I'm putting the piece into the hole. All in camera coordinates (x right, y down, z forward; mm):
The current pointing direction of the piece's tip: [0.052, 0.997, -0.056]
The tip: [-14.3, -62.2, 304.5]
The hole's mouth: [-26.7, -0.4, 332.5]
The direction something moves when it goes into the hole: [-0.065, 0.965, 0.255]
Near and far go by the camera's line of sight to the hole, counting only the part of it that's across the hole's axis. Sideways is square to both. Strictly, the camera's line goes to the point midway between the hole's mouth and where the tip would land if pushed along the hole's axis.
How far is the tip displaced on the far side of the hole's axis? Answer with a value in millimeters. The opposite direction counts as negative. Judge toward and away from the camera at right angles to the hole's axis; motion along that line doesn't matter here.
-12
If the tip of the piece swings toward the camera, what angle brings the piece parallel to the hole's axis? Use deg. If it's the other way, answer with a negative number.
-18.4
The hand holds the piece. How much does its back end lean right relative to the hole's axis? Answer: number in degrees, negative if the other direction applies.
-5.6
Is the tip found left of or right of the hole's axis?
right
